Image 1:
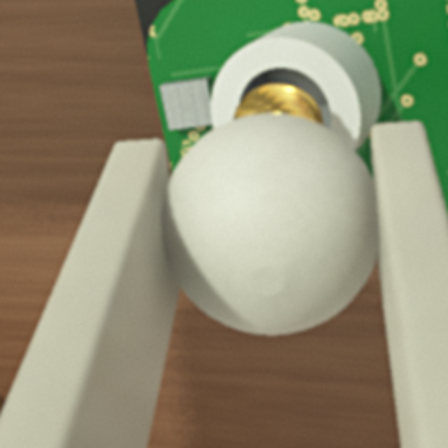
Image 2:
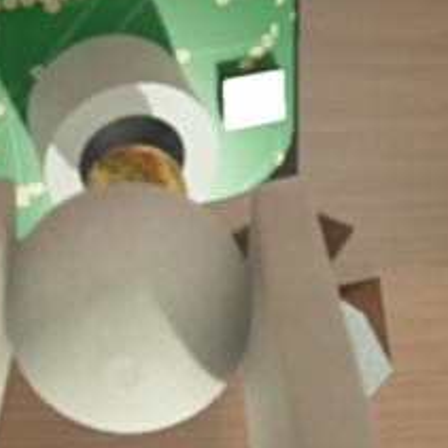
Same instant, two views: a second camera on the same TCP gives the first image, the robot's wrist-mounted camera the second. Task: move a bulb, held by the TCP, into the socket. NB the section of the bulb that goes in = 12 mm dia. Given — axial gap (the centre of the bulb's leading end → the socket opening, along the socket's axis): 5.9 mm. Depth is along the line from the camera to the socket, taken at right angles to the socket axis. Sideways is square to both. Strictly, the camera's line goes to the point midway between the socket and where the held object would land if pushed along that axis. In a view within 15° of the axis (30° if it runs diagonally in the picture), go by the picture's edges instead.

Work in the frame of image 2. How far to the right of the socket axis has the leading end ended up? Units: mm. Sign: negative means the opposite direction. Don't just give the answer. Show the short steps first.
Leading end at (135, 191), socket at (132, 162)
Gap along the axis ≈ 5.9 mm
Pushed straight in, it lands at (124, 164)
Its miss has a component of 8.6 px left
Scale that way ≈ 8.54 px/mm
Offset = 8.6 / 8.54 = 1.0 mm
Answer: -1.0

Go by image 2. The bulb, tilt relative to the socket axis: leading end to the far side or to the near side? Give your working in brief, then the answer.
Leading end at (135, 191)
30 mm back along its center line: (127, 327)
If it were straight, that would be at (212, 366)
The difference has a component of 59.2 px to the near side
At about 8.13 px/mm, that's 59.2 / 8.13 = 7.3 mm
Its rear end leans asin(7.3 / 30) = 14° that way, so its leading end points to the far side
Answer: Far side

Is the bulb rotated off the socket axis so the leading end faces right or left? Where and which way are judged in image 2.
Right
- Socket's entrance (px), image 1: (283, 114)
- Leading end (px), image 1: (277, 125)
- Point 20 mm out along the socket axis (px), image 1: (232, 157)
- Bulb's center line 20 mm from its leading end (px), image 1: (273, 196)
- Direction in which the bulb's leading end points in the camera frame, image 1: [0.03, -0.40, 0.92]
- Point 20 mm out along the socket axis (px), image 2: (177, 262)
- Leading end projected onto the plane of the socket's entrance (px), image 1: (291, 113)
